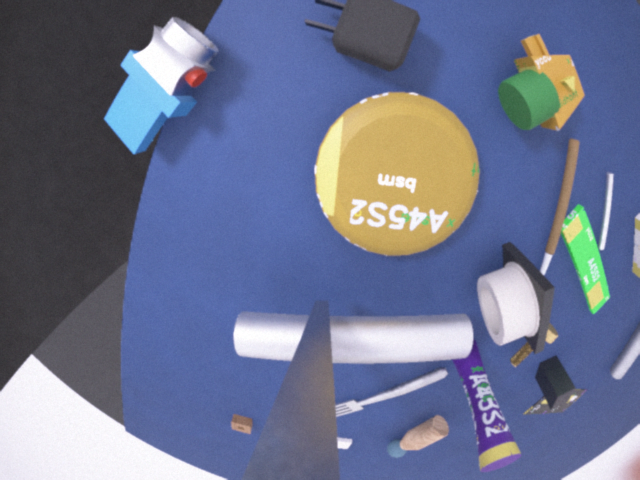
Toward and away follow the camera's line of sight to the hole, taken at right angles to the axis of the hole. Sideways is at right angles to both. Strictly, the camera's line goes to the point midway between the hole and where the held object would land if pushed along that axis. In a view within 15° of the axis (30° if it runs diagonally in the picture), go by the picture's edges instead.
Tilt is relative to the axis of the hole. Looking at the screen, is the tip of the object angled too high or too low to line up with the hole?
Too low
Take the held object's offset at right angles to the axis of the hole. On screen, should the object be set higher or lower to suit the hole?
higher
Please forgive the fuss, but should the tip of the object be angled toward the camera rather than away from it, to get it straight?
Yes
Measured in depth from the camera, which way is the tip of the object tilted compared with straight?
Away from the camera
